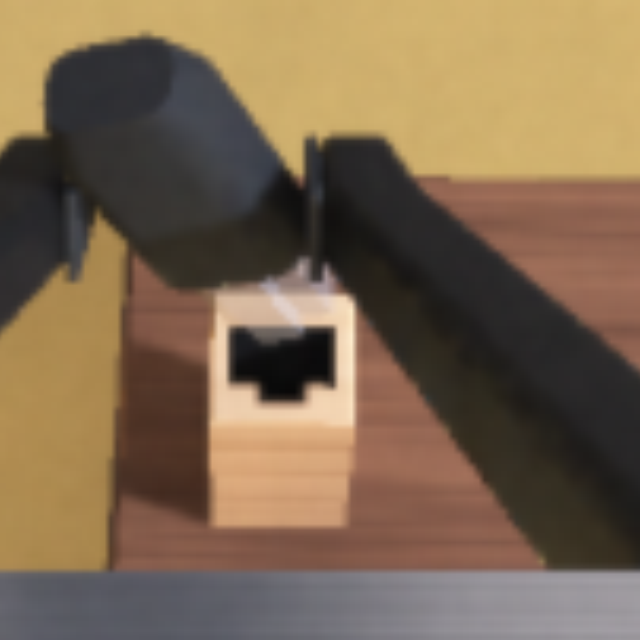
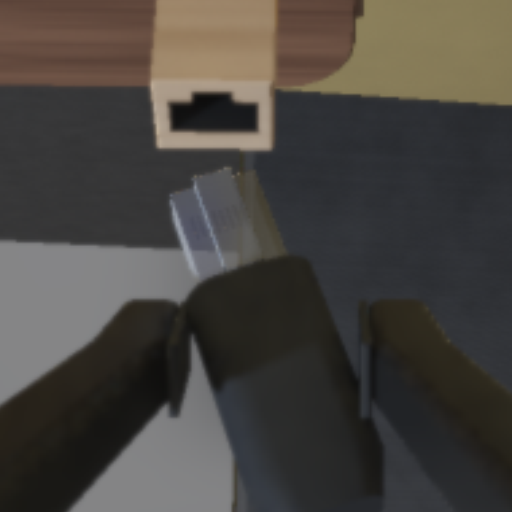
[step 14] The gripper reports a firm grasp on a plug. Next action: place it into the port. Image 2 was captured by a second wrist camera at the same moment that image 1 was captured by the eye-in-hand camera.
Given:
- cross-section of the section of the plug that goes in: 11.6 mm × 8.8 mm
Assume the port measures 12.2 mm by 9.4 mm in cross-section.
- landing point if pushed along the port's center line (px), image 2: (216, 129)
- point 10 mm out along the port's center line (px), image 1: (283, 320)
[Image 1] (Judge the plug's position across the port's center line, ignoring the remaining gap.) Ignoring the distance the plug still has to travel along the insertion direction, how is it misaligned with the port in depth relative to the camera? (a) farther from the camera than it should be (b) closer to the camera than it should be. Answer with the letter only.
a
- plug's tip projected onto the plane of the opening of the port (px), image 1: (280, 331)
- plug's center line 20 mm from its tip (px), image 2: (259, 320)
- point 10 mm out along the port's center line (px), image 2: (210, 178)
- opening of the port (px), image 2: (213, 117)
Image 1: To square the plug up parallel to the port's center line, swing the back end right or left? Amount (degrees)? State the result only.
19° right
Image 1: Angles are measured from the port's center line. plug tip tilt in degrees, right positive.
19
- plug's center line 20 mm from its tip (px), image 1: (216, 214)
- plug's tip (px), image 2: (213, 194)
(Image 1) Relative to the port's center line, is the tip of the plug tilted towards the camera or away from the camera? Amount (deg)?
0°
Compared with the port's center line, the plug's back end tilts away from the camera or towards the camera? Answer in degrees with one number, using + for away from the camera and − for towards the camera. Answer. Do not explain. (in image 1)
0
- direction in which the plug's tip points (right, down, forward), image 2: [-0.33, -0.76, 0.56]
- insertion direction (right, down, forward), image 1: [0.00, 0.58, 0.82]
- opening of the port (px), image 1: (282, 355)
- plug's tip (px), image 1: (280, 293)
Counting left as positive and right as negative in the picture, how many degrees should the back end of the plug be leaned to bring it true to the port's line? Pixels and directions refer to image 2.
19°
